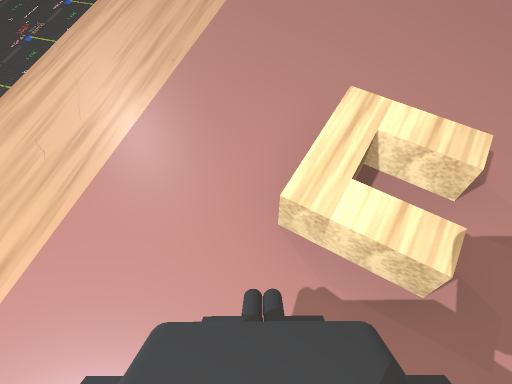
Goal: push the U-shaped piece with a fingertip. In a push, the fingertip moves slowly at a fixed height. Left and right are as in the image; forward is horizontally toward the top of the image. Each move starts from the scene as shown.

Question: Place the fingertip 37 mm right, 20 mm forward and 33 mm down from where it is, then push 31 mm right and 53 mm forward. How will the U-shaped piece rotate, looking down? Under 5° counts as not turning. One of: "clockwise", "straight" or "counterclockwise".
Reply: counterclockwise

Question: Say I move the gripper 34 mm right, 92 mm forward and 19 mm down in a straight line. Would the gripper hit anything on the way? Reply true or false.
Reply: true

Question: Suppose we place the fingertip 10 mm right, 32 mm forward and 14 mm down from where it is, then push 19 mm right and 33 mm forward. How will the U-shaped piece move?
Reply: It slides, and turns clockwise by about 10° (seen from above).

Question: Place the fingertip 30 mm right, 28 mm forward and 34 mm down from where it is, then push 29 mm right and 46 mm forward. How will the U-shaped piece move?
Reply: It slides along with almost no turn.
